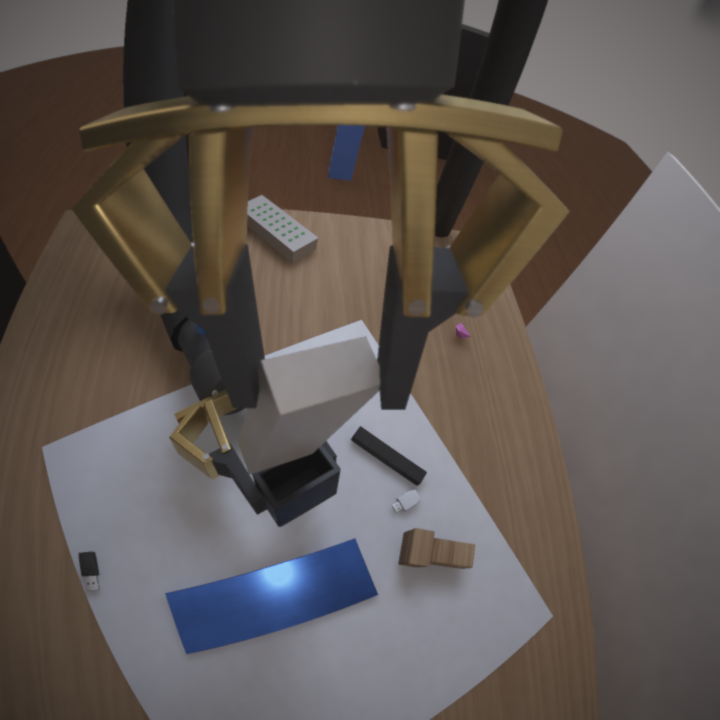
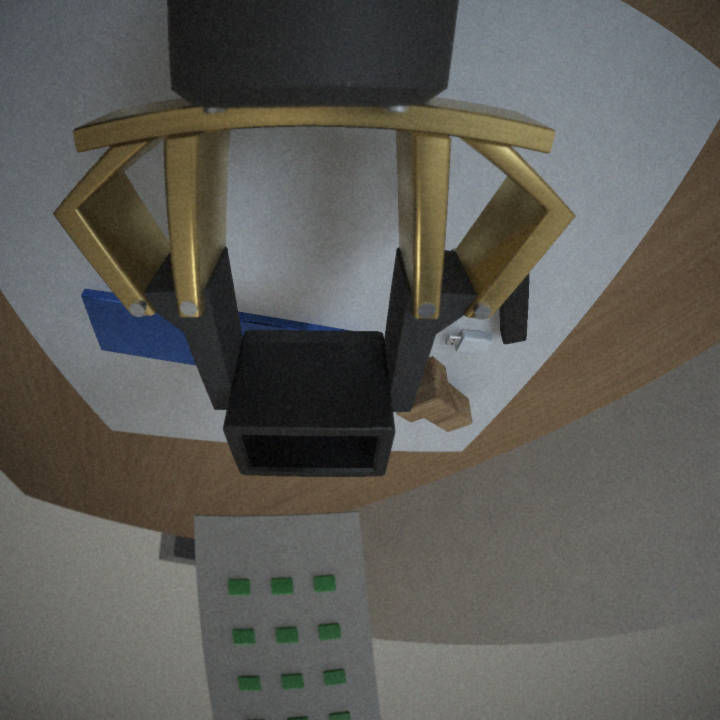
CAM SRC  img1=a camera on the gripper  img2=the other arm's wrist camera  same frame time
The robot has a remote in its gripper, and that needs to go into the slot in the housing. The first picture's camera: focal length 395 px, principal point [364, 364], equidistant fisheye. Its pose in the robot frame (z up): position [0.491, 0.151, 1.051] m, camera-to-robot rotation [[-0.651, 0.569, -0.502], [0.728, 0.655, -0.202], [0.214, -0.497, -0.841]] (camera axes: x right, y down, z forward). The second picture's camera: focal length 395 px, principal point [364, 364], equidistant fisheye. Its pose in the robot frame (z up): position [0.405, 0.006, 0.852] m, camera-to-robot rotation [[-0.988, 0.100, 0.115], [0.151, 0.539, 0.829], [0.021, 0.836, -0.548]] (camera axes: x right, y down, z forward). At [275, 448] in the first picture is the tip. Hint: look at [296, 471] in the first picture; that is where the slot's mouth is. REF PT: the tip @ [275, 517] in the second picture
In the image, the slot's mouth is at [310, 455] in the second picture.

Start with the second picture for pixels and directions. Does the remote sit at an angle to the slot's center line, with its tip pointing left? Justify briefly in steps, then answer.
Tip at [275, 517]
50 mm back along its center line: [293, 699]
If it were straight, that would be at [271, 714]
The difference has a component of 21.4 px right
At about 4.27 px/mm, that's 21.4 / 4.27 = 5.0 mm
Its rear end leans asin(5.0 / 50) = 6° that way, so its tip points left
Final answer: yes

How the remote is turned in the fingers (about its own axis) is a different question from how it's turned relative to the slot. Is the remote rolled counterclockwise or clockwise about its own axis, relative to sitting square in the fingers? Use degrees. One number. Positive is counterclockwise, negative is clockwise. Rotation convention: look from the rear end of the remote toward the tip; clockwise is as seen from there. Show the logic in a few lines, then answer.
Across its tip, its midline runs from [200, 517] to [350, 513]
Square in the fingers, that would run from [201, 515] to [338, 516]
So it's rolled about 24° counterclockwise
Final answer: 24

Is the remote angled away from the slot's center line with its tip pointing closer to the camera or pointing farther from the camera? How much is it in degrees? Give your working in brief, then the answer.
If it were straight, the remote would be seen about 69° from end-on
It's seen about 86° from end-on
Its rear end leans 86 - 69 = 17° farther from the camera, so its tip points closer to the camera
Final answer: closer, 17°

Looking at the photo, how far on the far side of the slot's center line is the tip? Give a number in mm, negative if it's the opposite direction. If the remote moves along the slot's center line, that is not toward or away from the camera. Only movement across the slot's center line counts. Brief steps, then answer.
The second picture: tip at [275, 517], slot at [310, 455]
The first picture: tip at [275, 448], slot at [296, 471]
Let g be the gap along the axis, d the offset away from the second picture's camera, and s the offset to the right in the second picture
s ≈ -8.8 mm
In the second picture it looks 16.5 mm out along the axis: 0.86 g + 0.51 d + 0.02 s = 16.5
In the first picture it looks 13.5 mm out along the axis: 0.41 g - 0.84 d + 0.35 s = 13.5
Solving: g = 24.1 mm, d = -8.0 mm
Final answer: -8.0

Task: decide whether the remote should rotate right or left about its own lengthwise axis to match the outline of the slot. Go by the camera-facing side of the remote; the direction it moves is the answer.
left
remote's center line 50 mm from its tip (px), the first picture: [291, 424]
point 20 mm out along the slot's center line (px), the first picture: [295, 457]
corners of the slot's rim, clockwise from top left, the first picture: [260, 474], [314, 444], [331, 468], [276, 499]
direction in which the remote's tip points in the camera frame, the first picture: [-0.36, 0.42, 0.83]
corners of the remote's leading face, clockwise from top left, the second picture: [194, 514], [358, 510], [343, 516], [205, 519]
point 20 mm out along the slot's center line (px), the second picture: [308, 516]
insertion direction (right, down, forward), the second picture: [-0.05, -0.72, 0.69]
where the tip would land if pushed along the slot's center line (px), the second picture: [281, 439]
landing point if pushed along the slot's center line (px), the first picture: [278, 466]
